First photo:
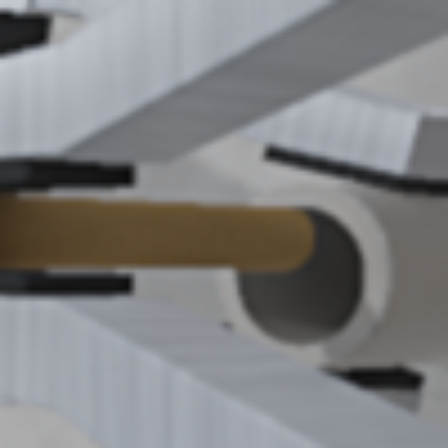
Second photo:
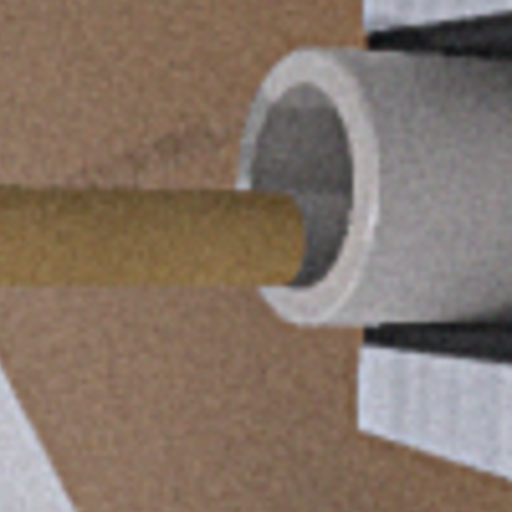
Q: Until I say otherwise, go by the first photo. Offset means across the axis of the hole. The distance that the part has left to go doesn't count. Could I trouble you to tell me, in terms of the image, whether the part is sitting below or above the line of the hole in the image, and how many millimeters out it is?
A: Above, 4.6 mm
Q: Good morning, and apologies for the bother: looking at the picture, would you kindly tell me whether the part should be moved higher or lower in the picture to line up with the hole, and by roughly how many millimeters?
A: Lower, by 4.6 mm
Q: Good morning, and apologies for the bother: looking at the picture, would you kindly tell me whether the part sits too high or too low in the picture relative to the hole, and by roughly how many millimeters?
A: Too high, by 4.6 mm
